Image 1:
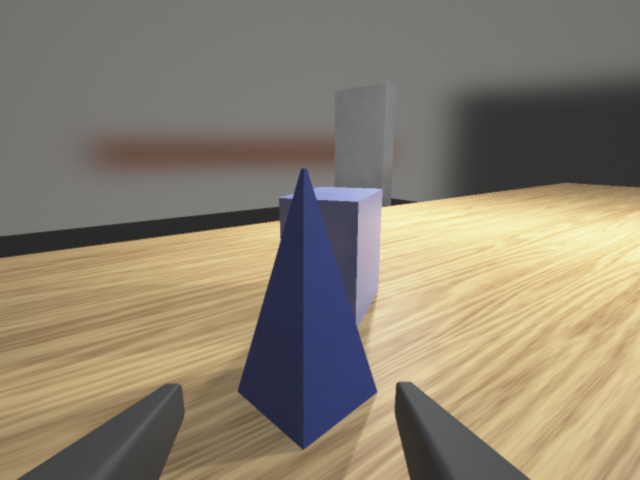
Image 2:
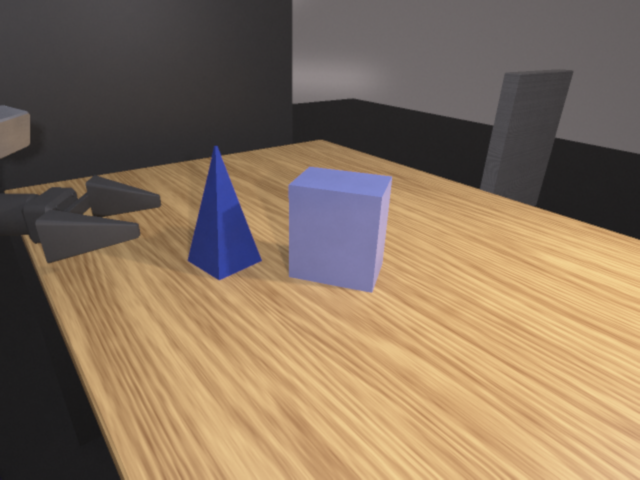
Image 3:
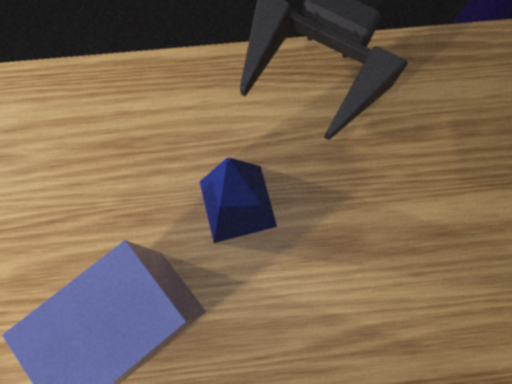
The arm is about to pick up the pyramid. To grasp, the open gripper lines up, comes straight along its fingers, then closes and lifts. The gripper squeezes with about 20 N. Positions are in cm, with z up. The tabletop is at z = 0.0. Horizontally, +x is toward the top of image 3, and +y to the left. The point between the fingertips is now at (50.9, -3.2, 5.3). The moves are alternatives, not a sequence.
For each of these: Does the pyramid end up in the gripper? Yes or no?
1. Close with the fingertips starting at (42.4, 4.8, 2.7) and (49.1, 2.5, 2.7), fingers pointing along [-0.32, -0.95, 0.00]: No
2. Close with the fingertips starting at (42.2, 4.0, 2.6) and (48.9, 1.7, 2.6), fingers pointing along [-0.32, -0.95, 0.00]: No
